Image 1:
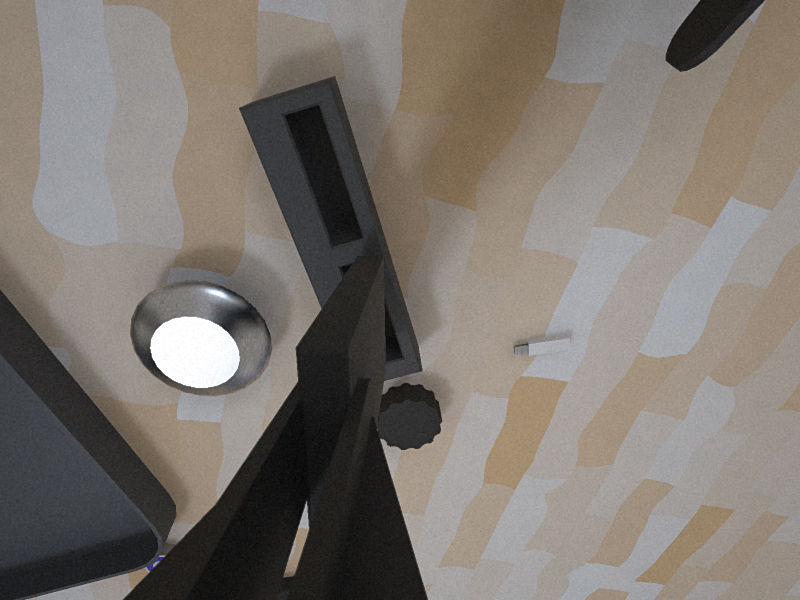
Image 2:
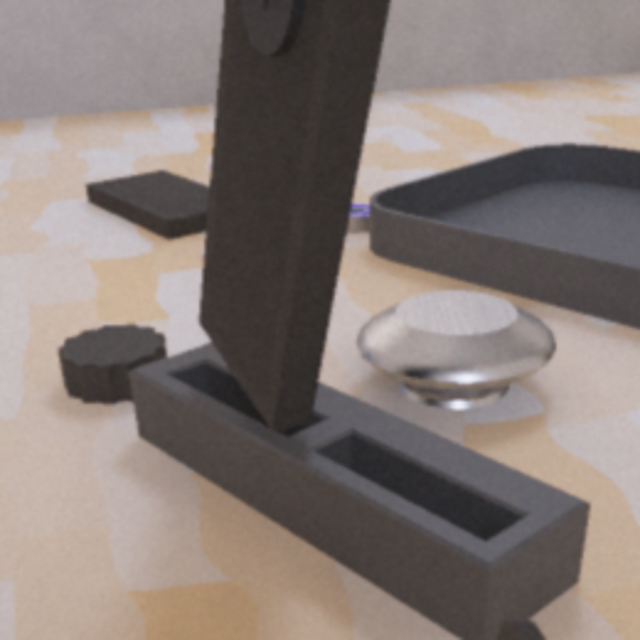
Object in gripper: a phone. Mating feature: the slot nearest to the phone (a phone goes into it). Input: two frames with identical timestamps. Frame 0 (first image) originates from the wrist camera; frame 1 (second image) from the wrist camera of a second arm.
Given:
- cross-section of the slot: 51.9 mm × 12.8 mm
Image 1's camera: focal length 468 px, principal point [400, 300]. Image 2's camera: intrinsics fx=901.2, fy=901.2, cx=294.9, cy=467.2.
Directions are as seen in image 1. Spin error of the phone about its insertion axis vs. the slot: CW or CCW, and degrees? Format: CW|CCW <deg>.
CW 15
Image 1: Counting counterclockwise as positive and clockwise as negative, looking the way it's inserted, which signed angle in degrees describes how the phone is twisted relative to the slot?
-15°
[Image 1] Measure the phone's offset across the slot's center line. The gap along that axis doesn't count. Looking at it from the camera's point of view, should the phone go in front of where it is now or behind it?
behind
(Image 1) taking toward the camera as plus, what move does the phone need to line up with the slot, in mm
-6 mm
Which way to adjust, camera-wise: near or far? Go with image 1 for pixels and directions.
Far.
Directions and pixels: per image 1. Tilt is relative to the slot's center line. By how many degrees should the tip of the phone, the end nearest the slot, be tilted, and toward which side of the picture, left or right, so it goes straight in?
6° to the left
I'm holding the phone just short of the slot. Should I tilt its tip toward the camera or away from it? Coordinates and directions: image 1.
Toward the camera.
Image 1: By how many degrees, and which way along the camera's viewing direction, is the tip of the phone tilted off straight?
13° away from the camera
